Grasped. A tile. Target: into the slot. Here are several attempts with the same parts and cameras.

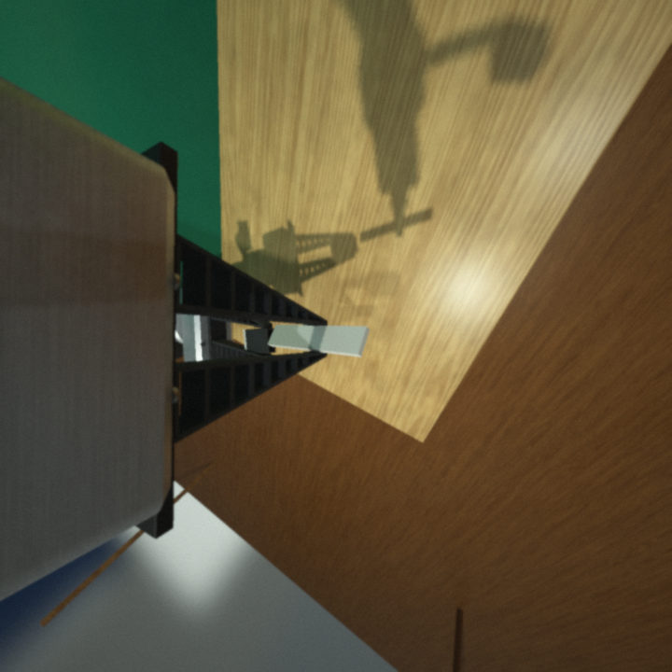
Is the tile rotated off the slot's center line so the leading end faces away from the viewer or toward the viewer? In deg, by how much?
toward, 2°
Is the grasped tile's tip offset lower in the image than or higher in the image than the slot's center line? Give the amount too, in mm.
higher, 4.5 mm
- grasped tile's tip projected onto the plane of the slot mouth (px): (269, 335)
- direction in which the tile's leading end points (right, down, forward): [-0.74, -0.04, 0.67]

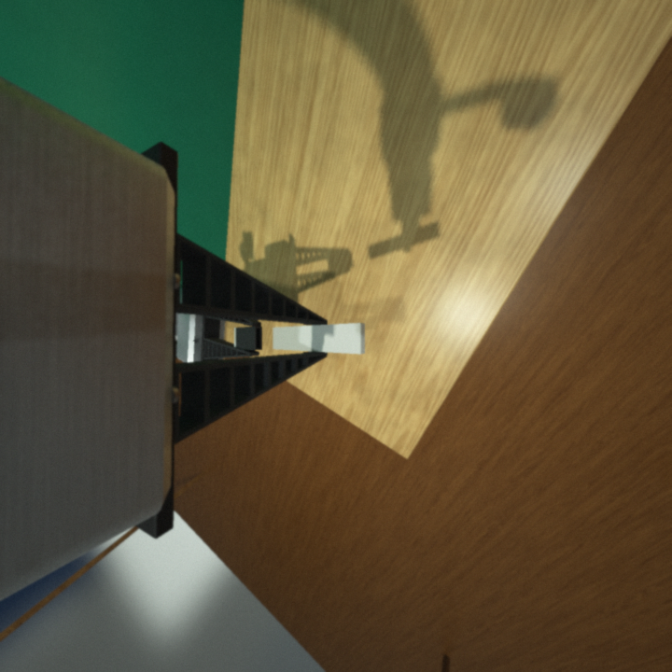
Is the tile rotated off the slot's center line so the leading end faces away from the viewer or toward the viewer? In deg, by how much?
0°
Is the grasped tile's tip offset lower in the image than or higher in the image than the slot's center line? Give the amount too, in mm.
0.0 mm
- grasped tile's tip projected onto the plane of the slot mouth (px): (258, 338)
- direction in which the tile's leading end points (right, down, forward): [-0.72, 0.01, 0.69]

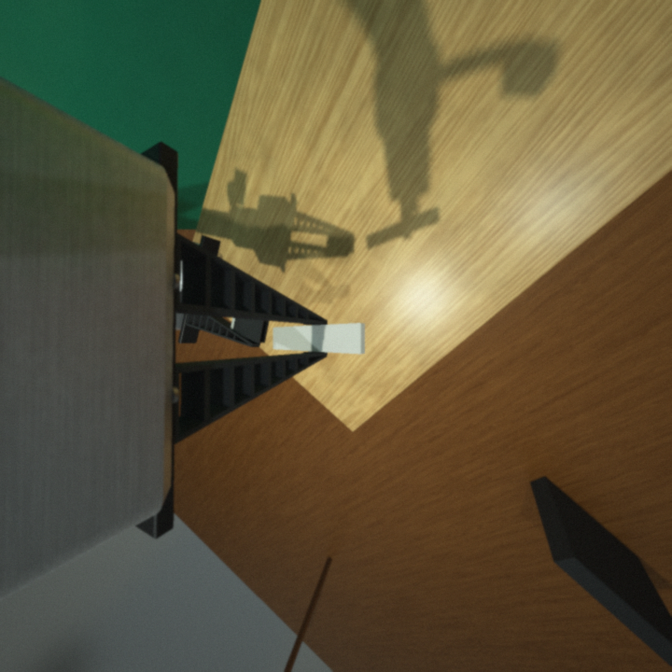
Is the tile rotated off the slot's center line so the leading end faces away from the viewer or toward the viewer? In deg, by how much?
away, 16°
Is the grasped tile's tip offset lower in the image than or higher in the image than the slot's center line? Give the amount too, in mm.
lower, 1.6 mm
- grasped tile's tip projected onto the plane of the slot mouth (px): (259, 331)
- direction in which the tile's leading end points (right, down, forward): [-0.72, 0.01, 0.69]

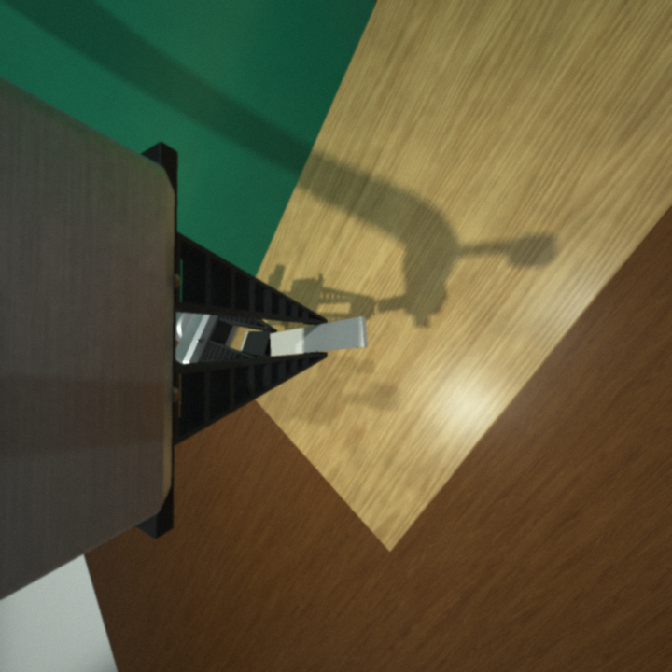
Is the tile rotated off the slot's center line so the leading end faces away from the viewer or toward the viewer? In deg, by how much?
toward, 2°
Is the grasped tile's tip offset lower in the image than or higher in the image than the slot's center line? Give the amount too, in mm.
lower, 0.1 mm
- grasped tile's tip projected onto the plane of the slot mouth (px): (270, 344)
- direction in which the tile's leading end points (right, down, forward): [-0.75, 0.11, 0.65]

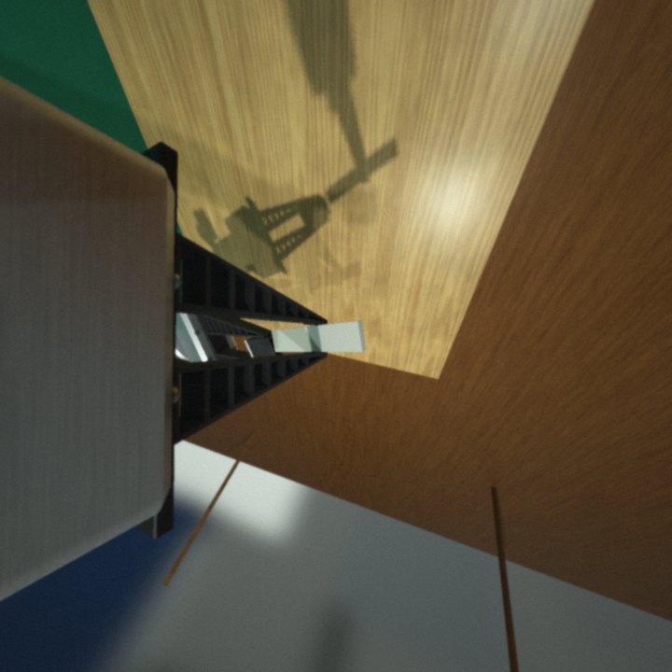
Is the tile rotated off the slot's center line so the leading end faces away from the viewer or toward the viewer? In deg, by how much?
0°
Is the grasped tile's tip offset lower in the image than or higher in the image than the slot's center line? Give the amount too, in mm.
higher, 5.7 mm
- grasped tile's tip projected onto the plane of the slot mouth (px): (272, 341)
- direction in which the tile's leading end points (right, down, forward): [-0.72, 0.05, 0.70]

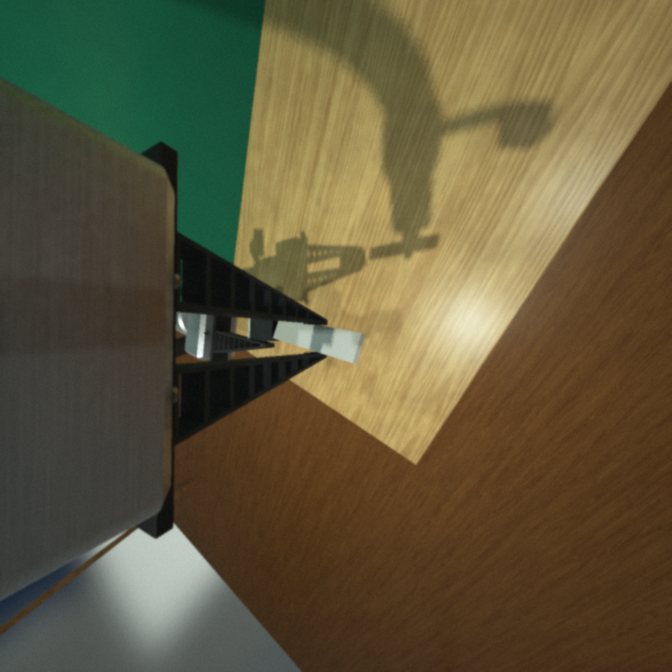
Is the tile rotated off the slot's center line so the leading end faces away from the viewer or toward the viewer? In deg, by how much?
away, 4°
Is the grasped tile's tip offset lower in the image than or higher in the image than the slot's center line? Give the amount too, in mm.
higher, 0.1 mm
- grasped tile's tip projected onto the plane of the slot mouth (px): (272, 328)
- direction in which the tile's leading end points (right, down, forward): [-0.67, -0.14, 0.72]
